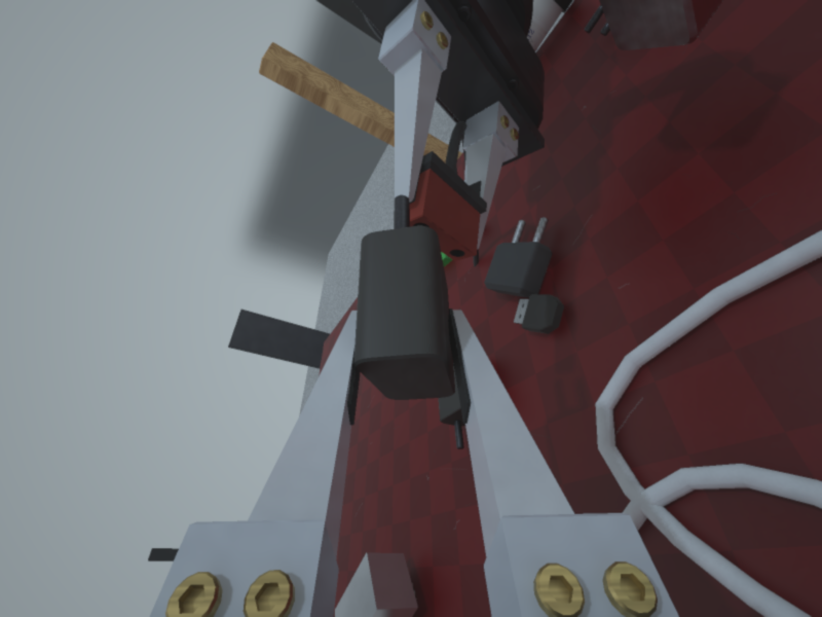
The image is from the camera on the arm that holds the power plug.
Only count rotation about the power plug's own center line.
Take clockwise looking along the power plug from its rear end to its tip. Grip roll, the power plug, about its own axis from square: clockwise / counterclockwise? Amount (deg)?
counterclockwise, 12°

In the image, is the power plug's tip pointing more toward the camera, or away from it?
away
